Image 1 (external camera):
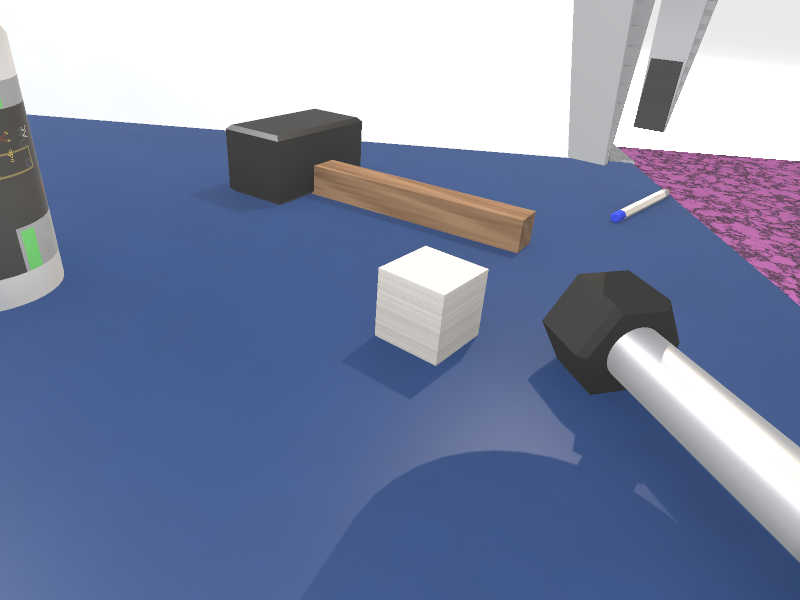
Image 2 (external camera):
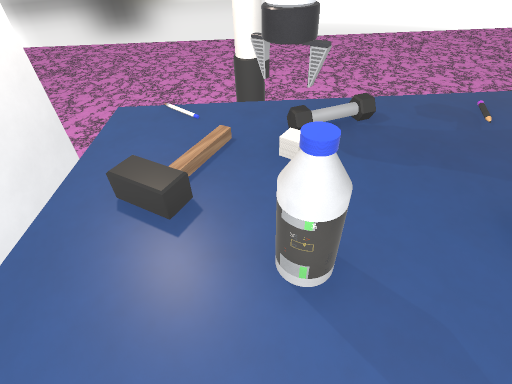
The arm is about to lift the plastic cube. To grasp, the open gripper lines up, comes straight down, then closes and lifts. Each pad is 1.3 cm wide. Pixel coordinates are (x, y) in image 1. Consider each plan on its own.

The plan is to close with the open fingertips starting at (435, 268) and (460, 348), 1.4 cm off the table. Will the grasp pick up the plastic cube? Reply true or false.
false

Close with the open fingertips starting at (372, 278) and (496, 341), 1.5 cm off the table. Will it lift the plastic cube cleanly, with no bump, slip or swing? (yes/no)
yes

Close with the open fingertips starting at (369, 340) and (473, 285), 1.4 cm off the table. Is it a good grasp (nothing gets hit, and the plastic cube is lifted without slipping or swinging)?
Yes

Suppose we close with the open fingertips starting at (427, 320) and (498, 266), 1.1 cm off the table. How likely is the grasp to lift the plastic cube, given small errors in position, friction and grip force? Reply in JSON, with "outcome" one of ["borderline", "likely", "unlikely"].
{"outcome": "unlikely"}

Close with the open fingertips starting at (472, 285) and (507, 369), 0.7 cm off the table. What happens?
A finger catches its edge, and pushes it aside.

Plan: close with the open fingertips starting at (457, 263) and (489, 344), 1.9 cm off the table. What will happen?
It slips out as the fingers close.

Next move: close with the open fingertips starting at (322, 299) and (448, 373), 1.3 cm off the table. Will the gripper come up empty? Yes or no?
Yes

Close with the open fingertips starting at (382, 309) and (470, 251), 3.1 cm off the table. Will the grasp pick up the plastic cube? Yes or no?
Yes

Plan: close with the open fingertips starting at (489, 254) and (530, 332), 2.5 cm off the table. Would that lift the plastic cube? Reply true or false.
false

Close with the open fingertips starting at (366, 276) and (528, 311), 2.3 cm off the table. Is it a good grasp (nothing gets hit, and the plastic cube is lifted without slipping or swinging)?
Yes

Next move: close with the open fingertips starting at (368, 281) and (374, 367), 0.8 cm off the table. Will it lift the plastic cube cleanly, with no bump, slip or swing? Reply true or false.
false

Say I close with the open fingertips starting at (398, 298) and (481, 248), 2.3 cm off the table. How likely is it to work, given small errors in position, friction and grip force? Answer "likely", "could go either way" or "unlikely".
could go either way
